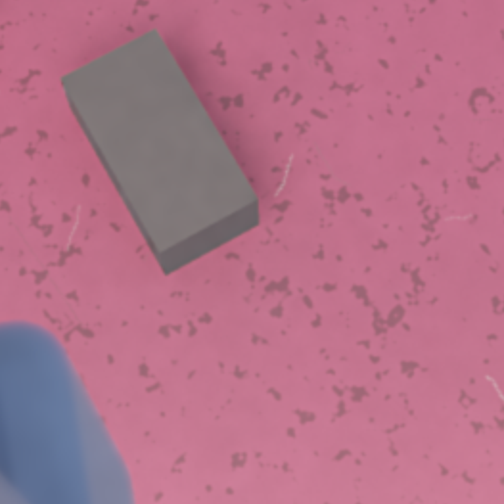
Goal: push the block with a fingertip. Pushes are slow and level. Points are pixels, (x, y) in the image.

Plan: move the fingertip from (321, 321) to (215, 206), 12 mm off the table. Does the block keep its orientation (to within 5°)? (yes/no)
yes
